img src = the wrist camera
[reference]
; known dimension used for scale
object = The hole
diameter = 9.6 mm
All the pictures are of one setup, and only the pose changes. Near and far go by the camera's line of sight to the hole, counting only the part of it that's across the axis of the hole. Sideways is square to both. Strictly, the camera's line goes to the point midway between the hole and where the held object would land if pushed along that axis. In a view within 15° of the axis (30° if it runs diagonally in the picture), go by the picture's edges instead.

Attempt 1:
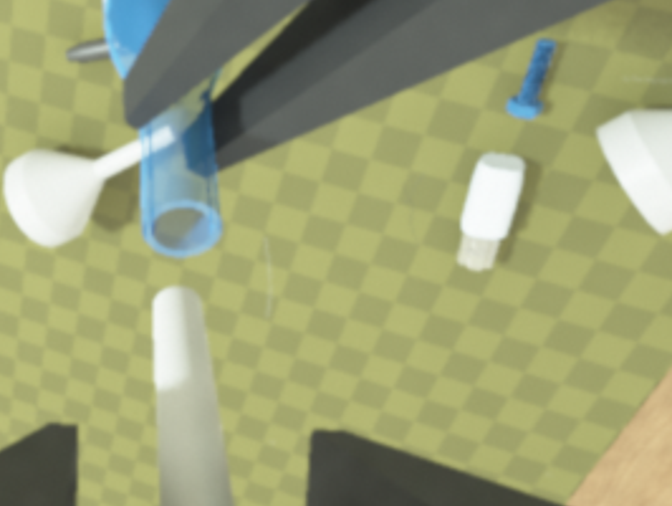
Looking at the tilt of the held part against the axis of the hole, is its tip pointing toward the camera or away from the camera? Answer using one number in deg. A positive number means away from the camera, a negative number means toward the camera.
10
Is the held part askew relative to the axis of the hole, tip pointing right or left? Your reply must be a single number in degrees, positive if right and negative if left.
-2
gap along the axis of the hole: 22.3 mm

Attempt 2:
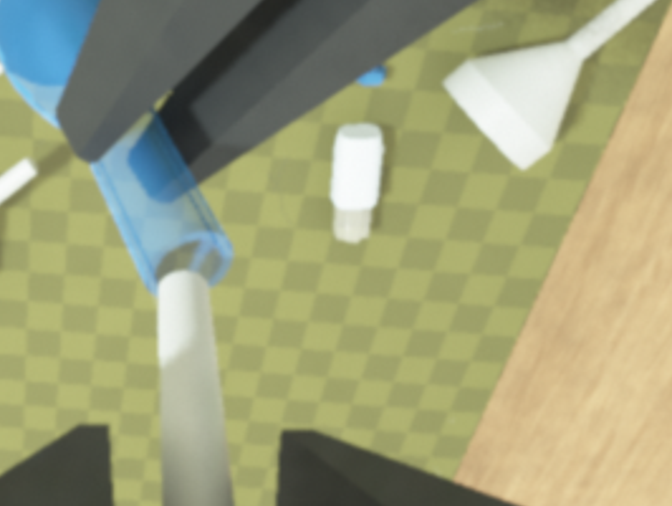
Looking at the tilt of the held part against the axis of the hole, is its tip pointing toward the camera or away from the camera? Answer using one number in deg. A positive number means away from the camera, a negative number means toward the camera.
7
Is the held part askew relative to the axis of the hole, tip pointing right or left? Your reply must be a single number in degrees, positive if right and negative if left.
16
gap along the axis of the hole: 2.9 mm

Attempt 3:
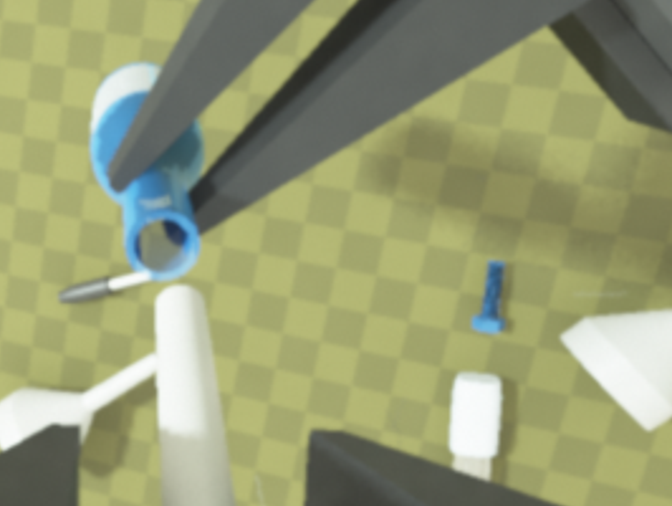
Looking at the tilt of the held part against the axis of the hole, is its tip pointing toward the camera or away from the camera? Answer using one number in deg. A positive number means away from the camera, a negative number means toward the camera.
-15
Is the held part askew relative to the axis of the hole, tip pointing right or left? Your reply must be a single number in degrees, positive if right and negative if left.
3
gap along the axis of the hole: 30.8 mm
